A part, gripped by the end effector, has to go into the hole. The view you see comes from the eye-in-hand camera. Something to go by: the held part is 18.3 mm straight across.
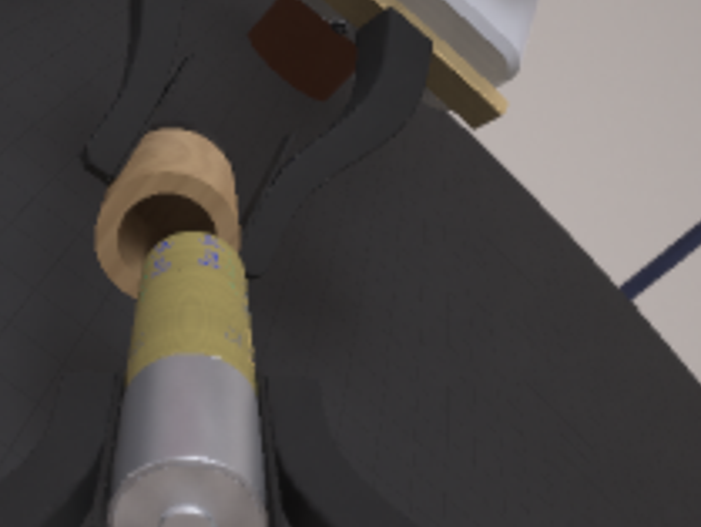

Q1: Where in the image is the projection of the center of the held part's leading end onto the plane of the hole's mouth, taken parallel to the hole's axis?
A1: [193, 251]

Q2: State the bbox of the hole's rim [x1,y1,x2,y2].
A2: [116, 193, 217, 286]

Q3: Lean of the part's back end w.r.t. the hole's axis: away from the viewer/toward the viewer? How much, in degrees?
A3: 0 deg

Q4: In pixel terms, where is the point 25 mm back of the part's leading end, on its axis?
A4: [191, 349]

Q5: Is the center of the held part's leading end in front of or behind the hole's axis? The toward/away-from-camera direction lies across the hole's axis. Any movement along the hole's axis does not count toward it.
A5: Behind

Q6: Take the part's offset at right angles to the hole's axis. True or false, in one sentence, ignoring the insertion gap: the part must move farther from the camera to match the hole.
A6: False, it must not move farther from the camera.

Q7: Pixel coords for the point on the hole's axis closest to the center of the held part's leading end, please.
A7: [164, 268]

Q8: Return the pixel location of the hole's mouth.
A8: [167, 240]

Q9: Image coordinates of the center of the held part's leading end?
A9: [193, 279]
